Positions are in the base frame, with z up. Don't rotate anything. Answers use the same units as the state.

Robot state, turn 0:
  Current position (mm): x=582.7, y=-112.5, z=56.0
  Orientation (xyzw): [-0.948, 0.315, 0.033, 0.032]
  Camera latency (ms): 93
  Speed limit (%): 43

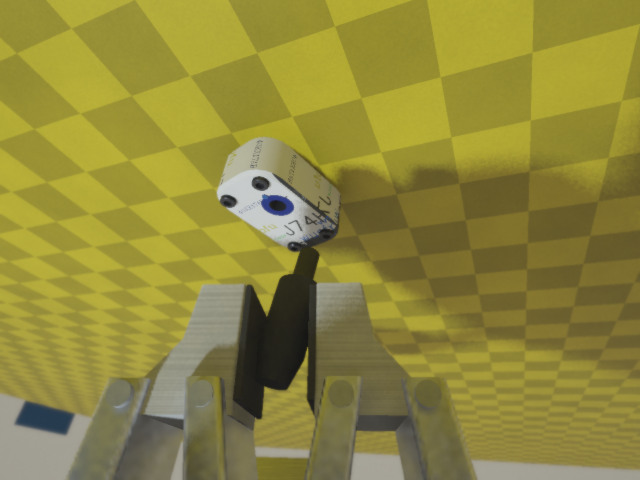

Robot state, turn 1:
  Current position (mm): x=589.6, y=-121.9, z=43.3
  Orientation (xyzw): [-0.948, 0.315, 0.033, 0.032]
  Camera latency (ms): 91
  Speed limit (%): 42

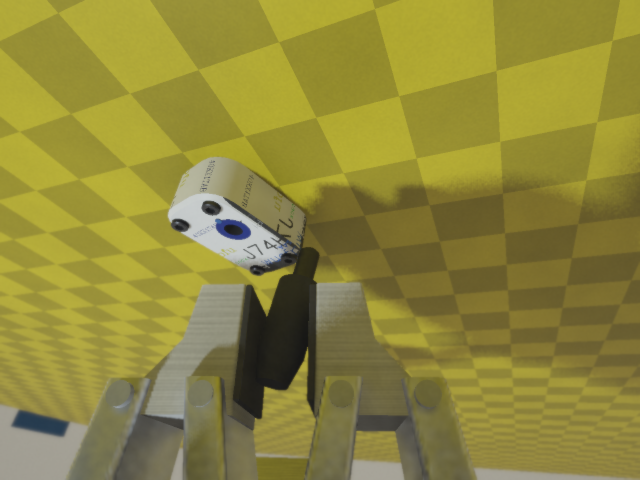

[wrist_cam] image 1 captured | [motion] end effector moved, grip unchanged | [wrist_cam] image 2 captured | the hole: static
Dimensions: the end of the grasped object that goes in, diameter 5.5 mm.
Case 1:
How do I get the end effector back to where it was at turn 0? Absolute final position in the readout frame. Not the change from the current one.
x=582.7, y=-112.5, z=56.0
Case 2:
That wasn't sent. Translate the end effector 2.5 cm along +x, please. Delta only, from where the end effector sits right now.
x=25.0, y=0.0, z=0.0
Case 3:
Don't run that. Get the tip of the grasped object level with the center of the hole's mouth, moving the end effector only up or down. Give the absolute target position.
x=589.6, y=-121.9, z=32.7
